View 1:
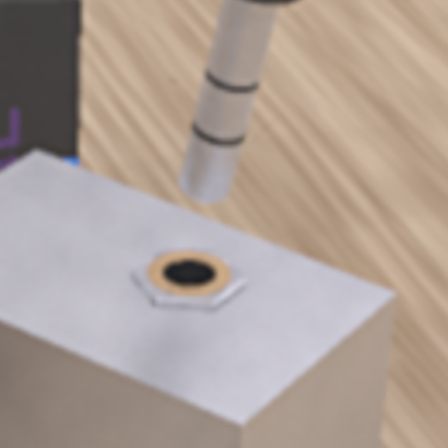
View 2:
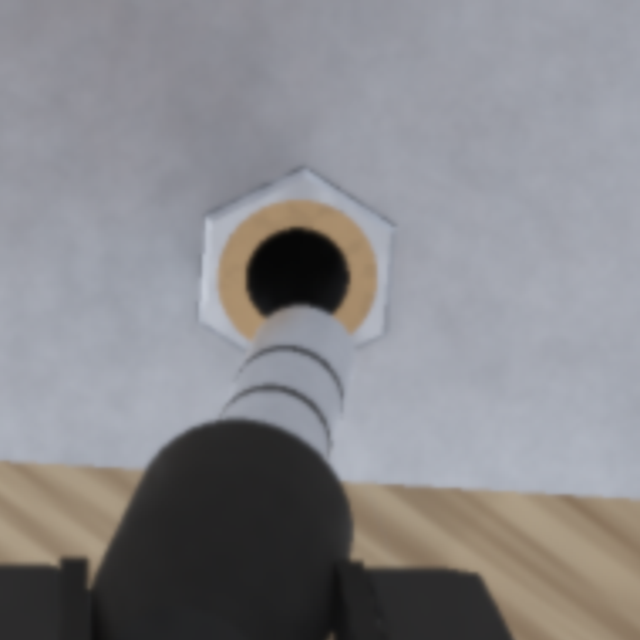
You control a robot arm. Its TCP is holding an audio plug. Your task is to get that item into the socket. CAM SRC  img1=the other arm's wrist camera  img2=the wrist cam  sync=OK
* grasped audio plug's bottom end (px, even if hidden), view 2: [304, 353]
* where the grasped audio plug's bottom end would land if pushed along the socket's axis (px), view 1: [199, 268]
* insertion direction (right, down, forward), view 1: [-0.10, 0.85, 0.52]
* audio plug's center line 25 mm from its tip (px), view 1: [247, 15]
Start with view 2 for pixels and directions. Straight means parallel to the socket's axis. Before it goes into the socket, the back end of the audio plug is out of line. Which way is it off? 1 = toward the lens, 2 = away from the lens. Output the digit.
1
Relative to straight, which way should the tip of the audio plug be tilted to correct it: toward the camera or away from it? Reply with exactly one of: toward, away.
toward
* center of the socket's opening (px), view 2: [297, 278]
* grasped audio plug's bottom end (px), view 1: [203, 191]
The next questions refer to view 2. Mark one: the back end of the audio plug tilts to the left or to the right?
left
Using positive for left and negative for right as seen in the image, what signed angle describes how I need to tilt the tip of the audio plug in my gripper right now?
10.1°
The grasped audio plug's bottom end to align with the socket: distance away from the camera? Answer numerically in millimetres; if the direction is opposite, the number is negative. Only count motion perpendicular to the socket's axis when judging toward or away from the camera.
-1
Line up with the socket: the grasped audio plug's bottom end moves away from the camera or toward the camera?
toward
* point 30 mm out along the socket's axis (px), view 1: [200, 51]
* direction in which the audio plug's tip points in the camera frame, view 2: [0.19, -0.17, 0.97]
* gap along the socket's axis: 11 mm
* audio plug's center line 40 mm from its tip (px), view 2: [215, 599]
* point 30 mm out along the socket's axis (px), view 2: [341, 431]
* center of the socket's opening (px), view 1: [189, 273]
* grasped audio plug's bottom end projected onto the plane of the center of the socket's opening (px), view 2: [290, 302]
